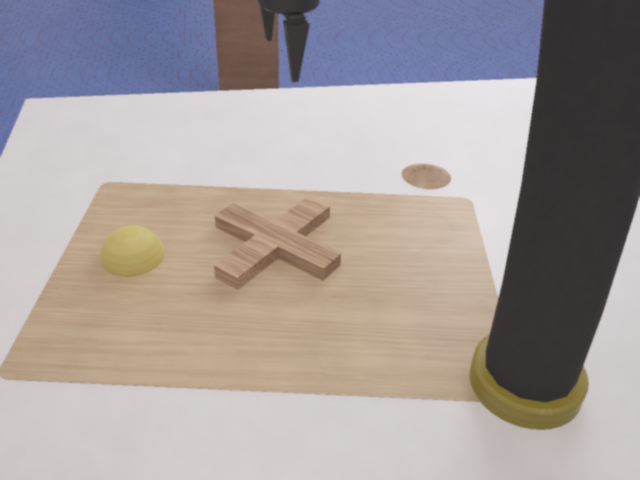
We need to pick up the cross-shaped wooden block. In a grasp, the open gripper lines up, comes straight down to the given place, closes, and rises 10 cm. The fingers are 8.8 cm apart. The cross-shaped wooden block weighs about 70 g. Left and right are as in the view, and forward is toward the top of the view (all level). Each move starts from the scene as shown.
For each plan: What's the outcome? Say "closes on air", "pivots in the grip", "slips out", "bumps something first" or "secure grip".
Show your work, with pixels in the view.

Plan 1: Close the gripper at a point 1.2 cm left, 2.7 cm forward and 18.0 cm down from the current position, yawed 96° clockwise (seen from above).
Open fingertips: (230, 212) and (312, 206)
Their height above the table: 0.4 cm
Way in: a finger hits the cross-shaped wooden block at (312, 198).
Answer: bumps something first

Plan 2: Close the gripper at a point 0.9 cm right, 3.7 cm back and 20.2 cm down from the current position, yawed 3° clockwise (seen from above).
Open fingertips: (281, 237) and (297, 290)
Their height above the table: -1.7 cm
Way in: a finger hits the table at (295, 278).
Answer: bumps something first
